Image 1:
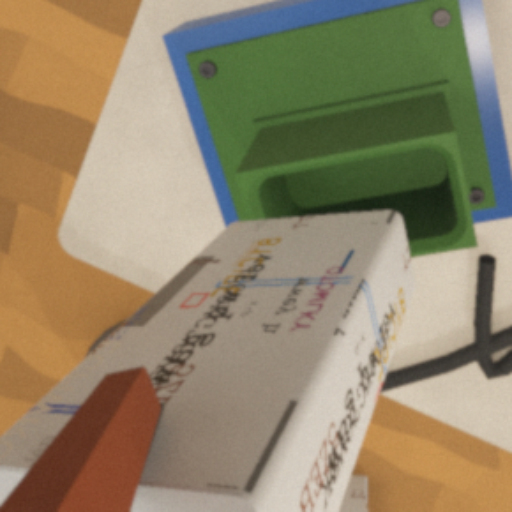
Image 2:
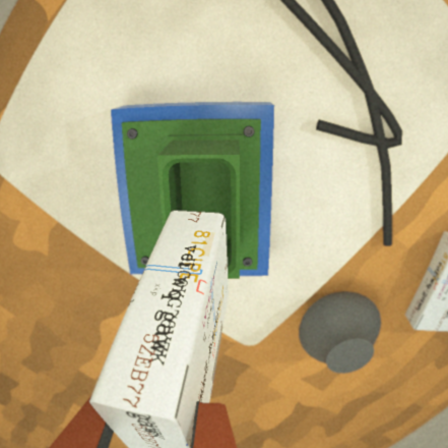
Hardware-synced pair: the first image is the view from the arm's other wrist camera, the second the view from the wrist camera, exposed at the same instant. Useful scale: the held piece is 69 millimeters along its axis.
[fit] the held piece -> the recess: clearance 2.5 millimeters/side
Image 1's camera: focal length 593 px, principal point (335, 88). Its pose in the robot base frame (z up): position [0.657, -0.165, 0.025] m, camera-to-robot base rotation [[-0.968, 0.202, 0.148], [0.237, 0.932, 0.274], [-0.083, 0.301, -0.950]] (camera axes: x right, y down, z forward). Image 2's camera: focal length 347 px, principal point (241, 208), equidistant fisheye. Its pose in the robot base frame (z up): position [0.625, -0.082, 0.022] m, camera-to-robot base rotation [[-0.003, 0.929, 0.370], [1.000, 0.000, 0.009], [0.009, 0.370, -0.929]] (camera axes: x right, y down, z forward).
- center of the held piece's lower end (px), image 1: (318, 255)
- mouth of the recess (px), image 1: (356, 210)
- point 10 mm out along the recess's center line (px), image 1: (354, 232)
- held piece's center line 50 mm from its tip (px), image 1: (200, 426)
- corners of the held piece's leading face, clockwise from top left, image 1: (226, 222), (400, 208), (418, 292), (246, 296)
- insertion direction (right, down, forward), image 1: [0.08, -0.30, 0.95]
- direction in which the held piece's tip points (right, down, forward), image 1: [0.31, -0.23, 0.92]
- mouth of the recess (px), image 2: (200, 221)
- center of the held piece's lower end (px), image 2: (201, 258)
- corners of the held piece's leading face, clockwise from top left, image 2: (169, 209), (225, 213), (228, 298), (182, 294)
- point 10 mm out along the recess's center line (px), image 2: (197, 232)
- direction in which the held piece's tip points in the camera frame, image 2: [0.10, -0.56, 0.82]
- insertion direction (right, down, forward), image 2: [-0.01, -0.37, 0.93]
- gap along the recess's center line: 15 mm
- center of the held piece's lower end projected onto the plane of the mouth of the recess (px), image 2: (204, 240)
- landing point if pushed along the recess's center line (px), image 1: (324, 221)

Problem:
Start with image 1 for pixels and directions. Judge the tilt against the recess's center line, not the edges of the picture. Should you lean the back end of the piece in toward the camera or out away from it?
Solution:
away

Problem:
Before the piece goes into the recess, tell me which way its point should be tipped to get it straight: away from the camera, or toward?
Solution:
Toward

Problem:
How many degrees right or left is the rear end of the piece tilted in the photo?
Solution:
14° left.

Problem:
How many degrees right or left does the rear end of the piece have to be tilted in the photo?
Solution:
14° right.

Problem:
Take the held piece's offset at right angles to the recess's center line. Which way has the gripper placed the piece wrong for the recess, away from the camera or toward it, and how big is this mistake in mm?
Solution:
Away from the camera, 4 mm.
